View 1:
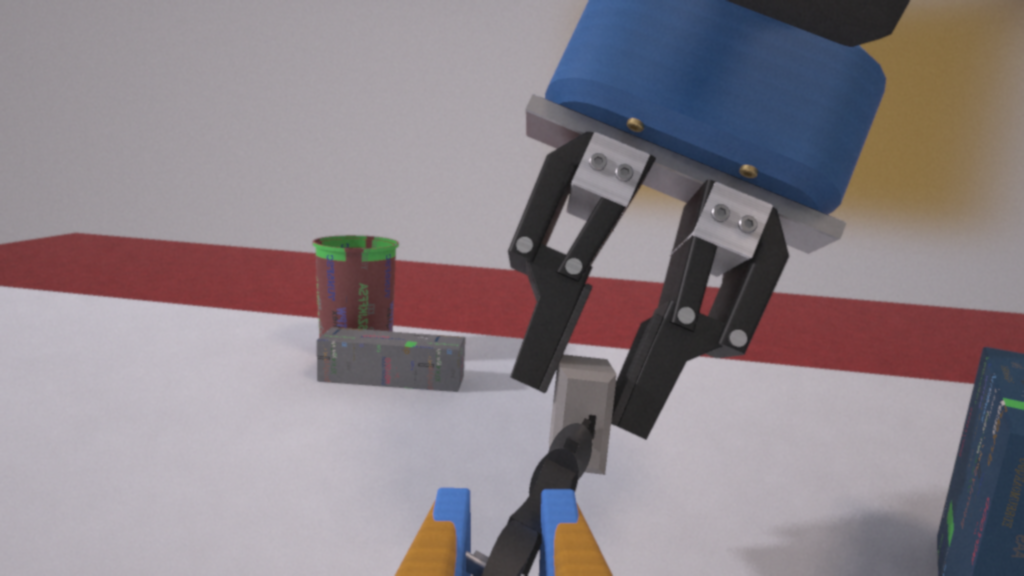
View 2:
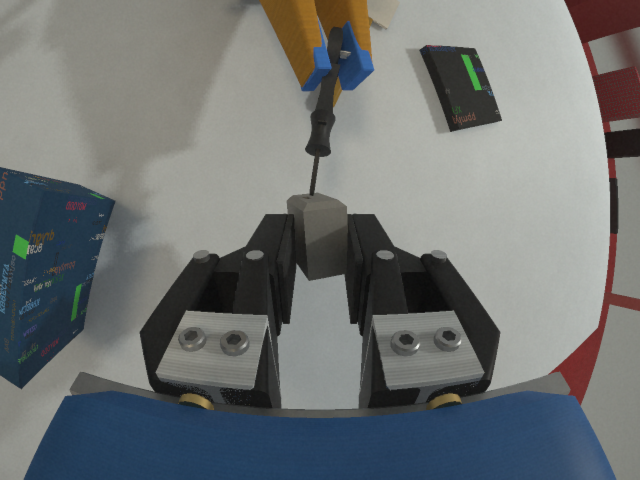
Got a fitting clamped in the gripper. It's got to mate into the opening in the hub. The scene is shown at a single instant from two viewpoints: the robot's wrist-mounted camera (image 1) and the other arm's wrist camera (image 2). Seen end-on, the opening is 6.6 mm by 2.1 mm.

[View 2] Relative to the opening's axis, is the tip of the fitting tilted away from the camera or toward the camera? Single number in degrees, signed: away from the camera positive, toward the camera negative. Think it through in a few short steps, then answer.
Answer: If it were straight, the fitting would be seen about 82° from end-on
It's seen about 97° from end-on
Its tail end leans 97 - 82 = 15° away from the camera, so its tip points toward the camera
Answer: -15
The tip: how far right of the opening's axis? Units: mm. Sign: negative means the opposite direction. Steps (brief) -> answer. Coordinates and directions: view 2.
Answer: Tip at [311, 194], opening at [306, 197]
Gap along the axis ≈ 0.8 mm
Pushed straight in, it lands at [311, 197]
Its miss has a component of 4.8 px right
Scale that way ≈ 2.72 px/mm
Offset = 4.8 / 2.72 = 1.8 mm
Answer: 1.8
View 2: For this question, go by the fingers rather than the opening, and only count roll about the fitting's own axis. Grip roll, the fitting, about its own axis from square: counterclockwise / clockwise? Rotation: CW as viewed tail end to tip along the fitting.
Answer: Clockwise
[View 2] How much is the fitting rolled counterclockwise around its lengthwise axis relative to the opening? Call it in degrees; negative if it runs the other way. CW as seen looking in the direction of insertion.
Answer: -16
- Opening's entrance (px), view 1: [591, 427]
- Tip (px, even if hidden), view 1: [584, 427]
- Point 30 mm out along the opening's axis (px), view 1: [602, 465]
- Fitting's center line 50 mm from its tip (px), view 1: [524, 535]
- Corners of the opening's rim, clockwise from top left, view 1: [588, 414], [596, 415], [594, 439], [586, 438]
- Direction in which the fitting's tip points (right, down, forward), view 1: [0.33, -0.20, 0.92]
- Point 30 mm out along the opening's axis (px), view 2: [301, 116]
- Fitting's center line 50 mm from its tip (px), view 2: [329, 76]
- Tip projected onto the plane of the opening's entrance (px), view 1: [584, 426]
